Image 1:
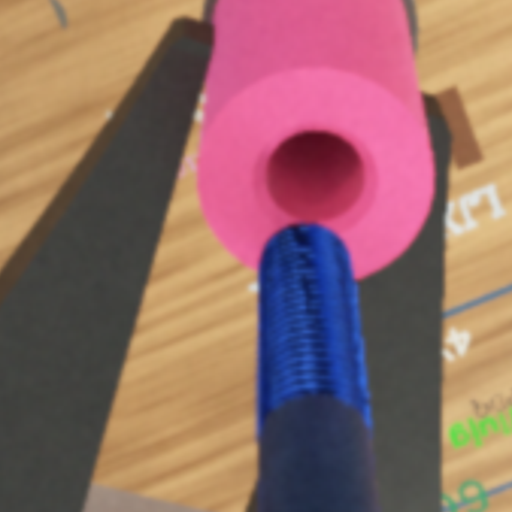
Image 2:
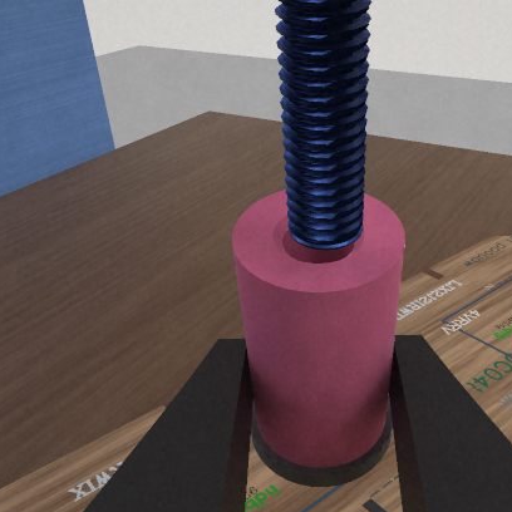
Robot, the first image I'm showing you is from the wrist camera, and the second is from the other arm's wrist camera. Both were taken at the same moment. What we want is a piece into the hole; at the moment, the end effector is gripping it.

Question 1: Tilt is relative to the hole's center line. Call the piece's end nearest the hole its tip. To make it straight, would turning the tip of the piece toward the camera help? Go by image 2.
No

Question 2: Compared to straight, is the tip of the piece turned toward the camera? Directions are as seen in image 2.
Yes

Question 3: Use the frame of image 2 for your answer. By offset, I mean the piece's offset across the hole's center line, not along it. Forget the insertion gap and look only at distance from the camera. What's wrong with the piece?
Too close to the camera.

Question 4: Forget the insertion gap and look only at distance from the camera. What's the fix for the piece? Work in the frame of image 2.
Move it away from the camera.
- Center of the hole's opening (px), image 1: [315, 182]
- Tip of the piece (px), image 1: [304, 263]
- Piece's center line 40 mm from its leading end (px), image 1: [316, 472]
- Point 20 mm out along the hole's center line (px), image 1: [318, 274]
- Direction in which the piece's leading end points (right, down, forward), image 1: [-0.06, -0.53, 0.84]
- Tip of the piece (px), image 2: [325, 230]
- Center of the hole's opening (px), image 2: [318, 233]
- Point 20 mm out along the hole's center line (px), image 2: [316, 102]
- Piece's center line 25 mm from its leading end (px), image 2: [323, 29]
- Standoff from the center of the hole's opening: 5.6 mm
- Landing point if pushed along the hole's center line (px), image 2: [326, 263]
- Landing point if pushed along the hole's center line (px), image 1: [304, 238]

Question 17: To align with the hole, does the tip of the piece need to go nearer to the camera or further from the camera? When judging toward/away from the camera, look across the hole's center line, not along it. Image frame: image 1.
Nearer

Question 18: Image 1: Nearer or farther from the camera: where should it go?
nearer
